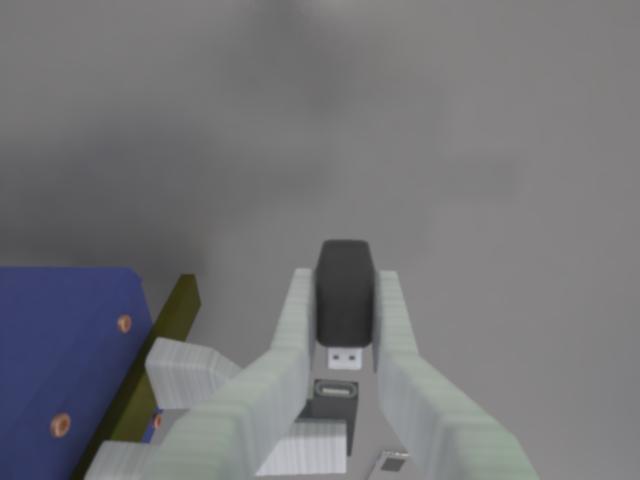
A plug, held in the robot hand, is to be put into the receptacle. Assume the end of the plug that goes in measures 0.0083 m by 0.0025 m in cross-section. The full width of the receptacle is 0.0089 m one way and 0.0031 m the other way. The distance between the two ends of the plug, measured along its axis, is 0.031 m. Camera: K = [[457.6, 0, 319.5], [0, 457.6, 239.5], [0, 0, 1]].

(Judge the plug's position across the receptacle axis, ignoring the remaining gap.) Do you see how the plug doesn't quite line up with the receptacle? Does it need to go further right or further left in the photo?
It needs to go further left.
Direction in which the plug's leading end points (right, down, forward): [0.01, 0.94, 0.35]
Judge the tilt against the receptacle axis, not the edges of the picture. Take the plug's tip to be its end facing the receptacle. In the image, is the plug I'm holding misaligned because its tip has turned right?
Yes
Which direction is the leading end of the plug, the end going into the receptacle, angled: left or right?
right
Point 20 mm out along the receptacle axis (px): (341, 330)
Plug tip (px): (343, 366)
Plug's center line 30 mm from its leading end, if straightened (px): (354, 260)
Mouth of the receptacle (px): (336, 389)
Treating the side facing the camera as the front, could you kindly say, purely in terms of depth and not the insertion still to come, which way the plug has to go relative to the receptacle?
Toward the back
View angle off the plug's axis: 54 deg
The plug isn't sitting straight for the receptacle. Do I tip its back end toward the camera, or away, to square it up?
Toward
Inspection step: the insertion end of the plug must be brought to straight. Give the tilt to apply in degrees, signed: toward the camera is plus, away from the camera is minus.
-11°
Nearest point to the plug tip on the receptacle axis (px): (339, 354)
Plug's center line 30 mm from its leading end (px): (345, 247)
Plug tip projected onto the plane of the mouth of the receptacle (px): (340, 401)
